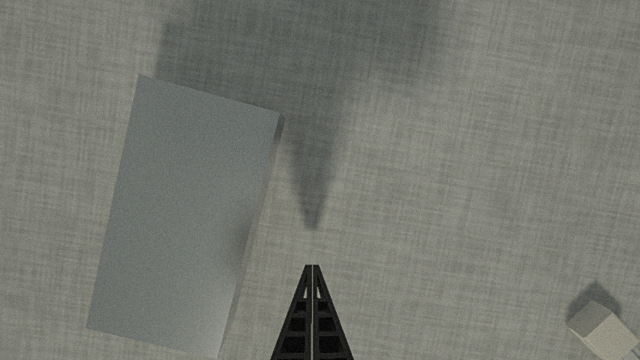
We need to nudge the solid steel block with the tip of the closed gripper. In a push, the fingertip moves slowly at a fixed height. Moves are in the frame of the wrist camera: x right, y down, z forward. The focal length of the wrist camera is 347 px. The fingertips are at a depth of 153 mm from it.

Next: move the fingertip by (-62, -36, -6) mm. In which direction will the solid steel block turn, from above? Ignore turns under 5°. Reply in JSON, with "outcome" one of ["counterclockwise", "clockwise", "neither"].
{"outcome": "counterclockwise"}

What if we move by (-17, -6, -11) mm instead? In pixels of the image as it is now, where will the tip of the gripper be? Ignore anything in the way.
(270, 261)

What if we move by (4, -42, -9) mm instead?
(321, 173)

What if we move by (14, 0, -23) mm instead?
(348, 284)

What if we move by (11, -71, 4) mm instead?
(335, 110)

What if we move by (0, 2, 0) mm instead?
(313, 274)

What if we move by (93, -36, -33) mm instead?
(578, 190)
